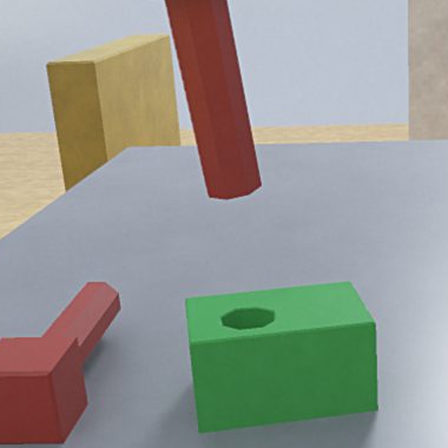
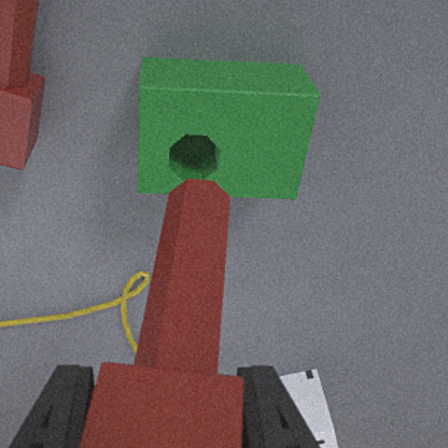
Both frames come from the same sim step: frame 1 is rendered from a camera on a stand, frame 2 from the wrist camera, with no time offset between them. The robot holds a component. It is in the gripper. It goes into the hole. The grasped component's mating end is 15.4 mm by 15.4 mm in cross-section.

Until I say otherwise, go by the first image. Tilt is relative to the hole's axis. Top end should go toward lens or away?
away
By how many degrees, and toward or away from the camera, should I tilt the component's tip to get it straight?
8 degrees, toward the camera.
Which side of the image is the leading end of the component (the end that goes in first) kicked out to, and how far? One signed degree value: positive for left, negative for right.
-6°
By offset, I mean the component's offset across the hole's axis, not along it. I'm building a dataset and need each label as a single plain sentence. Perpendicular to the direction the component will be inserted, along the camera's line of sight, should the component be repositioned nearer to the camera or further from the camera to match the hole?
It should be repositioned nearer to the camera.
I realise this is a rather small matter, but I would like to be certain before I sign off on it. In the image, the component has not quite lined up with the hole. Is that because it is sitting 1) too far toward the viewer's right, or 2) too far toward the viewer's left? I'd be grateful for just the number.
2
